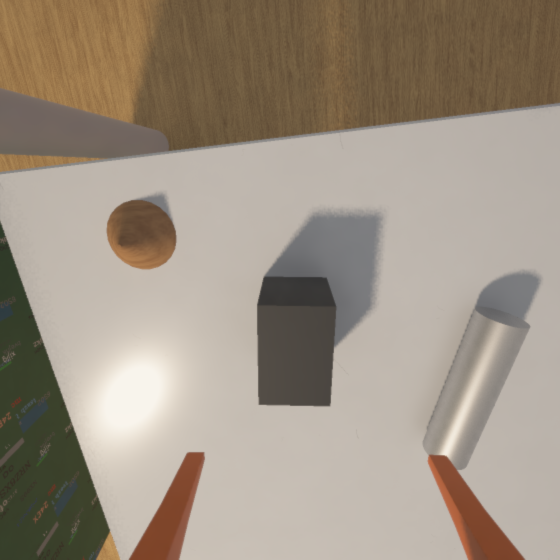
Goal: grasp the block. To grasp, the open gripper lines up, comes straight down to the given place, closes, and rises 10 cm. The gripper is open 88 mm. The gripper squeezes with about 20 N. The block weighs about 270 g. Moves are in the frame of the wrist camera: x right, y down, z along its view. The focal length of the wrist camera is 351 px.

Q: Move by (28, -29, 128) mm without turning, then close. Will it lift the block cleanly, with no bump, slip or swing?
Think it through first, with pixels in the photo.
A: Open fingertips: (277, 333) and (393, 333)
Their height above the table: 47 mm
Way in: a finger hits the block at (276, 343).
Answer: No
